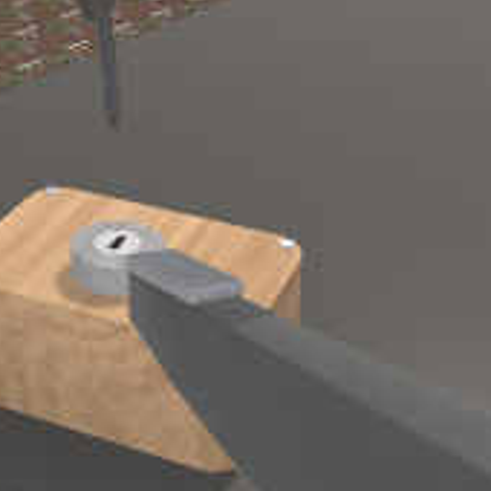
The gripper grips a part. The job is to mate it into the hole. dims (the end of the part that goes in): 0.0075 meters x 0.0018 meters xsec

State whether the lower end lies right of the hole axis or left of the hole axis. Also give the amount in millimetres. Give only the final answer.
Left, 1.0 mm
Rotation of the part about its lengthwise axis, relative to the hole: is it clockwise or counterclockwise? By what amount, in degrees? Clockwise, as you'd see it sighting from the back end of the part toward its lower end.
Hard to tell from this view: probably between 2 degrees counterclockwise and 51 degrees counterclockwise. A closer look or another angle would help.
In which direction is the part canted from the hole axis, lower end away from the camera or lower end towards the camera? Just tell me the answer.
Away
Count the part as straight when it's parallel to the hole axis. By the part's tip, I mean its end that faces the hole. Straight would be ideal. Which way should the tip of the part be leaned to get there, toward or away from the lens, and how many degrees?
Toward the lens, 10°
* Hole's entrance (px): (117, 242)
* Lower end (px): (114, 125)
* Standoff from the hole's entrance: 35.4 mm
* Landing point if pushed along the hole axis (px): (114, 243)
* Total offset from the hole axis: 1.0 mm
